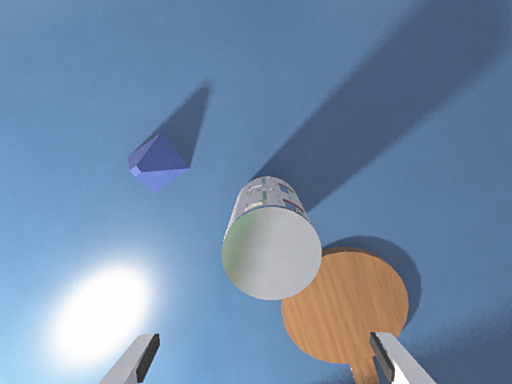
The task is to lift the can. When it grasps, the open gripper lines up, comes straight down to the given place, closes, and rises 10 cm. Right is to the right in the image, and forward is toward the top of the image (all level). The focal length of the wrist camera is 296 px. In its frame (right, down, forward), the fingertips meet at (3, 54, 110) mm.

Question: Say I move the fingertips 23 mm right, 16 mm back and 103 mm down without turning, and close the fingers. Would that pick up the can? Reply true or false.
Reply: false
